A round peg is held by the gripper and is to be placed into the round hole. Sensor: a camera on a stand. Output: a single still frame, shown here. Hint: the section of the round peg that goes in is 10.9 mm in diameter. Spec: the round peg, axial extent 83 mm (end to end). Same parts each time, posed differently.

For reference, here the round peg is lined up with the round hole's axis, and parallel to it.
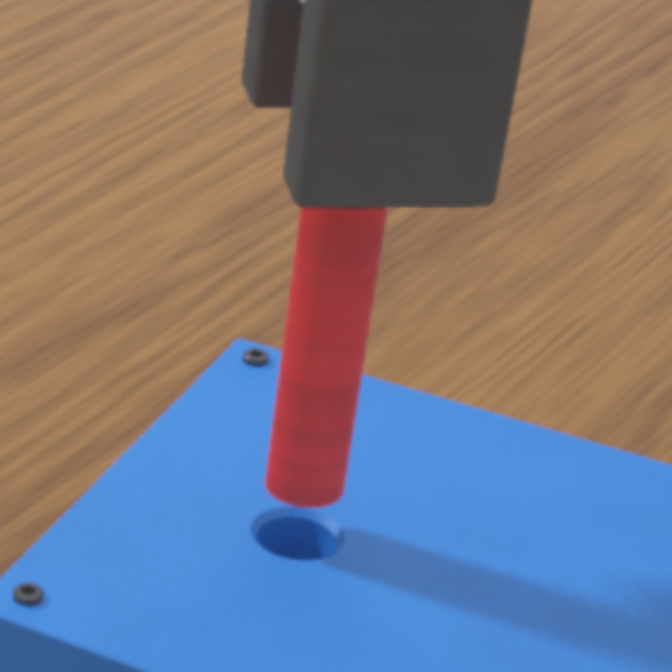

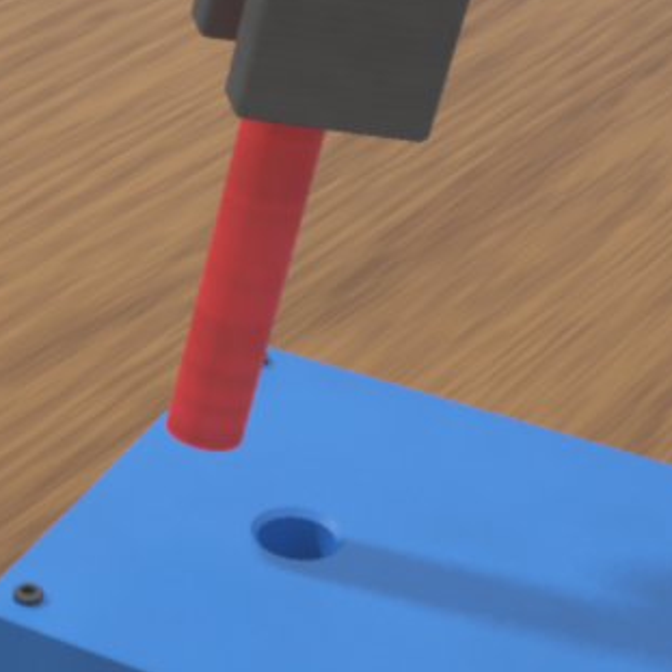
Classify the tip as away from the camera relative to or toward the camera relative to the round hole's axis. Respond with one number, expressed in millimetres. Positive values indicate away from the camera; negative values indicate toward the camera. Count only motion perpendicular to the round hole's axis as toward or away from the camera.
0.8

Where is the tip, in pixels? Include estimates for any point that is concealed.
(203, 431)

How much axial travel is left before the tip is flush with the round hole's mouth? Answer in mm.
14.5 mm

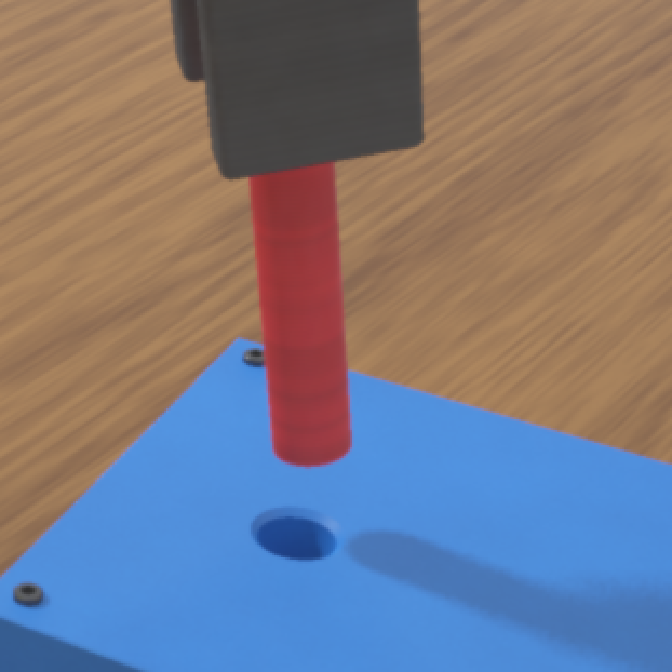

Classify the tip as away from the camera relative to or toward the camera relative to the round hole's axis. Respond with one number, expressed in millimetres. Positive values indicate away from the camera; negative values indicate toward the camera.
2.3

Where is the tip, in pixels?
(312, 444)

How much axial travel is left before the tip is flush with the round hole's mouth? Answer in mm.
13.4 mm

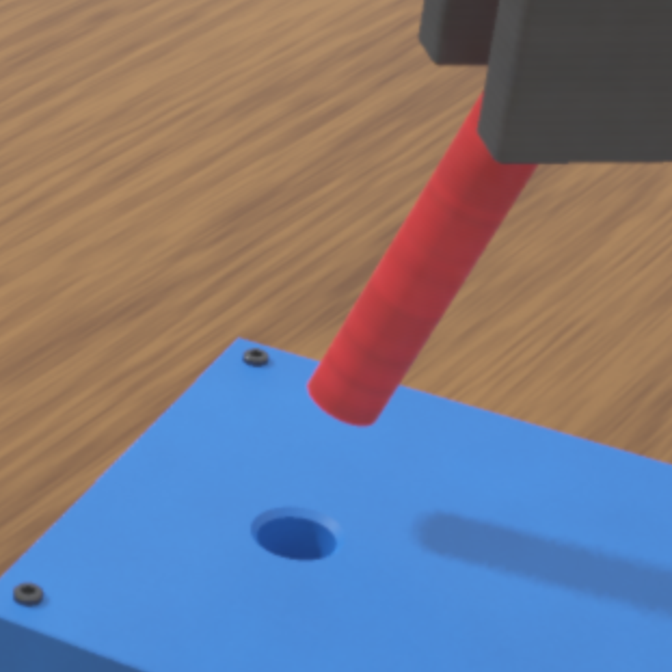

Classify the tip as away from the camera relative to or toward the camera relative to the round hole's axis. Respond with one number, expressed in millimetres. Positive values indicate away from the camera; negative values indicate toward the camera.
9.8

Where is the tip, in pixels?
(342, 400)

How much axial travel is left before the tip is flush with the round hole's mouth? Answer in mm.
16.6 mm

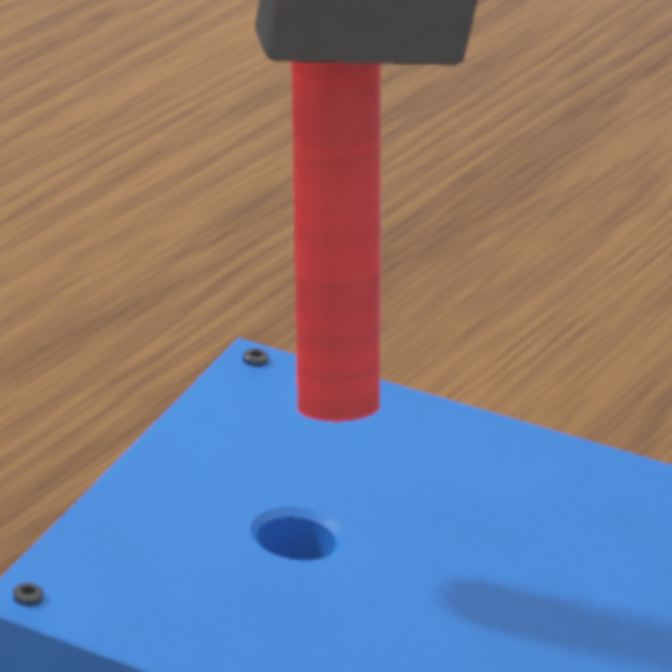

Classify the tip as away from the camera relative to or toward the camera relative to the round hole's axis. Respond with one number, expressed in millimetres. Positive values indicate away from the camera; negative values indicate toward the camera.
-3.7

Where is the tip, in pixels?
(338, 406)

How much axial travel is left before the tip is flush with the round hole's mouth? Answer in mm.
23.6 mm

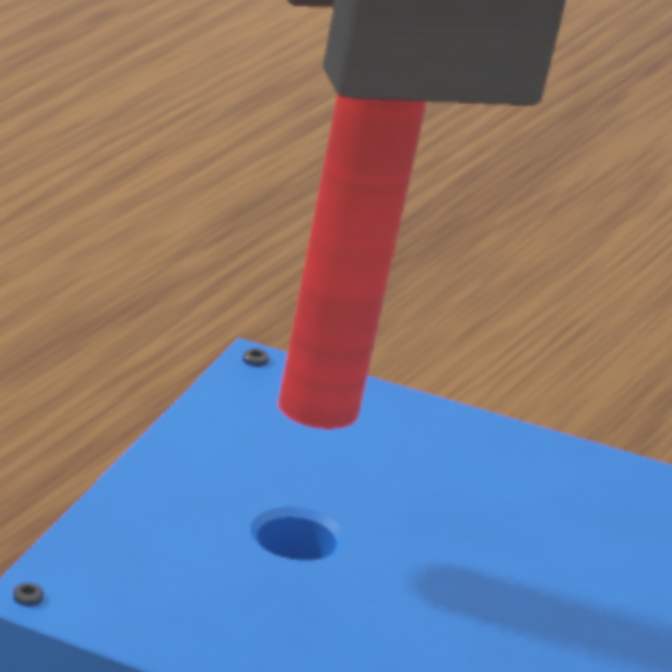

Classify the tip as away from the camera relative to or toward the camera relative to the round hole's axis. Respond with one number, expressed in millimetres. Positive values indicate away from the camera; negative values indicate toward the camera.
-1.6

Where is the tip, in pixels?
(318, 408)

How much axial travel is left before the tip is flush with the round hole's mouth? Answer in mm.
21.7 mm

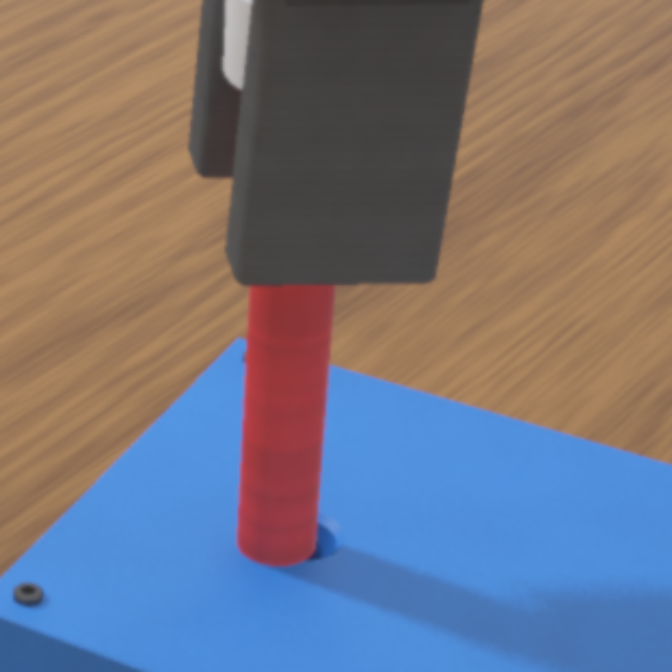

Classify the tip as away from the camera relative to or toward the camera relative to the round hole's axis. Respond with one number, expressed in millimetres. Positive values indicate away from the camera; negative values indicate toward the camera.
-3.8

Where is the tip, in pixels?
(275, 542)

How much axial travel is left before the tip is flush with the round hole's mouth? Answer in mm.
0.5 mm
